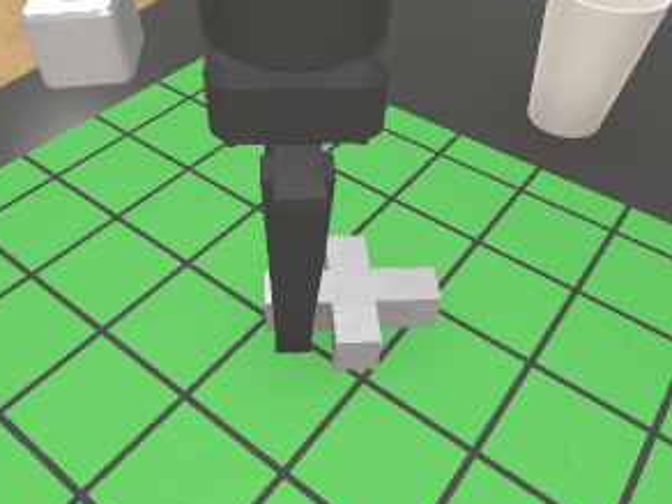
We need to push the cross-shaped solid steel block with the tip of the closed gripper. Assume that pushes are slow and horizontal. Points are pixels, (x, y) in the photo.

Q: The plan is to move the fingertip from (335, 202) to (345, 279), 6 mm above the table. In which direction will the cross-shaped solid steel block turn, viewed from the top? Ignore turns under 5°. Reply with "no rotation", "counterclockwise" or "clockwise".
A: no rotation

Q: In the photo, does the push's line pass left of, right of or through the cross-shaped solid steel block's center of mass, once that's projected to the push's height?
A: Through it

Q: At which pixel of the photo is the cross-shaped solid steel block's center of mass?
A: (350, 299)
